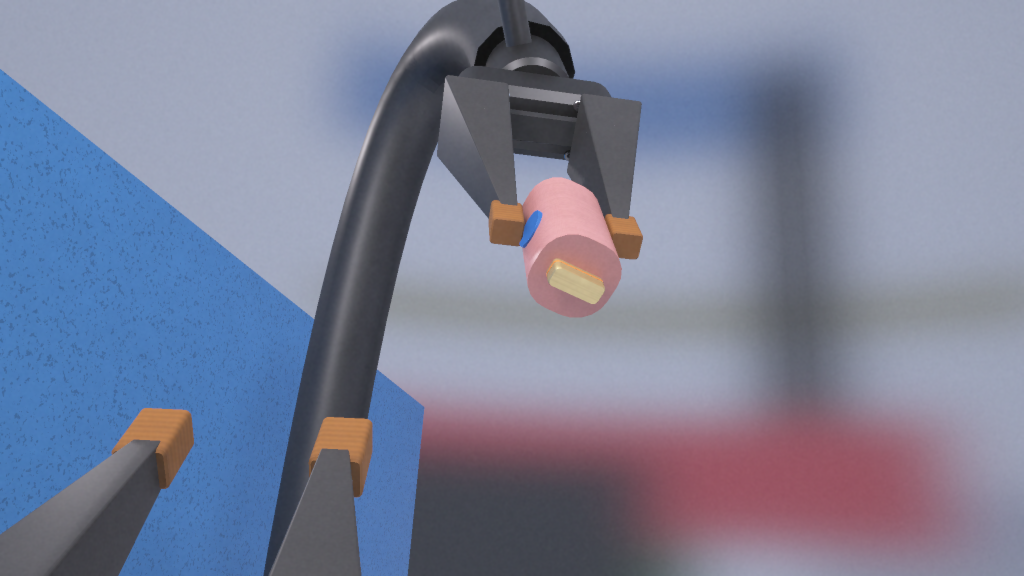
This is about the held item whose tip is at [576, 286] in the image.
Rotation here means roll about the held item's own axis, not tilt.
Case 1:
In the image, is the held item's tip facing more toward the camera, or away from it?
toward

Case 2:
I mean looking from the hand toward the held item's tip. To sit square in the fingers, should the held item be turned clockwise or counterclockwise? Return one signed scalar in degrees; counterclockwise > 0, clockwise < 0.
-20

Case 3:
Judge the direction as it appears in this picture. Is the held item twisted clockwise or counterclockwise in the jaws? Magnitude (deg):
20° clockwise

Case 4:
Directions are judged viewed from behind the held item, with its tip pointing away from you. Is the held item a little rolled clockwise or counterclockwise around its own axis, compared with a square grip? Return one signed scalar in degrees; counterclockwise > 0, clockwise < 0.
20

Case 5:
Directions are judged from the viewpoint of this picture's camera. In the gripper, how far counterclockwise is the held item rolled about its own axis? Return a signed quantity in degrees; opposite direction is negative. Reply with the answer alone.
-20
